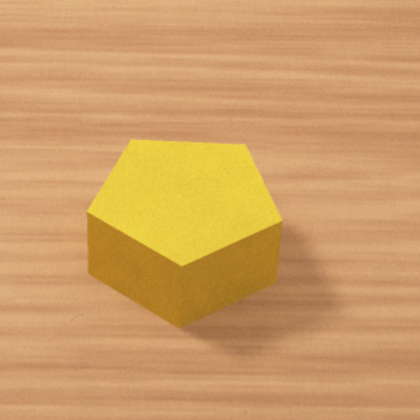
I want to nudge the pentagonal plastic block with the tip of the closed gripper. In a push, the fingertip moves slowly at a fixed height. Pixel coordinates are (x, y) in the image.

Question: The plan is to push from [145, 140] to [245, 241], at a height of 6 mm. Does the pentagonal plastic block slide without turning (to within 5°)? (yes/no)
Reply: no
